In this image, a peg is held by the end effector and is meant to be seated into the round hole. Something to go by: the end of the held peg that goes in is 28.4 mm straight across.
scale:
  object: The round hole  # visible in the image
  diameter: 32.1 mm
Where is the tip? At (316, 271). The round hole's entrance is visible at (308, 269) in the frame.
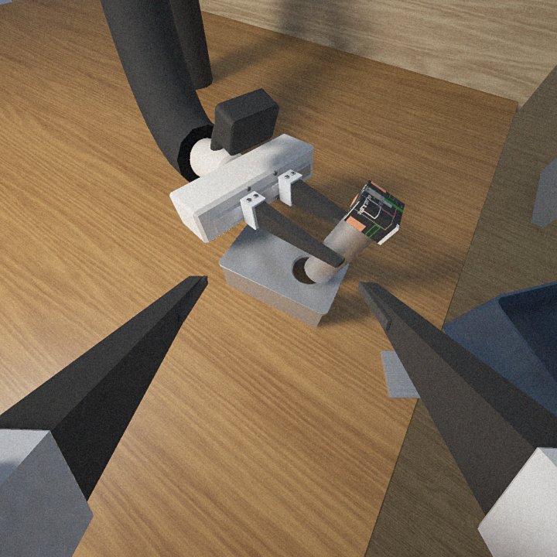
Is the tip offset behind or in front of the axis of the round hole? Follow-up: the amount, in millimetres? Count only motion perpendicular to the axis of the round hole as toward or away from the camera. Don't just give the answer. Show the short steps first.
Tip at (316, 271), round hole at (308, 269)
Gap along the axis ≈ 4.9 mm
Pushed straight in, it lands at (315, 274)
Its miss has a component of 2.7 px toward the viewer
Scale that way ≈ 0.85 px/mm
Offset = 2.7 / 0.85 = 3.2 mm
Answer: 3.2 mm in front
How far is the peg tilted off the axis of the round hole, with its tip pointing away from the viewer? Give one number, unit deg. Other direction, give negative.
-6
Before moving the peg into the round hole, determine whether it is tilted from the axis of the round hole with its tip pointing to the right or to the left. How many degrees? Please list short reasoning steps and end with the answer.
Tip at (316, 271)
50 mm back along its center line: (346, 241)
If it were straight, that would be at (327, 239)
The difference has a component of 19.0 px to the right
At about 1.27 px/mm, that's 19.0 / 1.27 = 15.0 mm
Its tail end leans asin(15.0 / 50) = 17° that way, so its tip points to the left
Answer: 17° left
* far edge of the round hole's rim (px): (312, 256)
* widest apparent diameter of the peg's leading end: 25 px
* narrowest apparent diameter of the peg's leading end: 18 px
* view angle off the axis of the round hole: 33°
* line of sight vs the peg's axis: 43°
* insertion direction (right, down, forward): [-0.03, 0.48, 0.87]
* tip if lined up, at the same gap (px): (309, 266)
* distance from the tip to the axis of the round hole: 8.7 mm
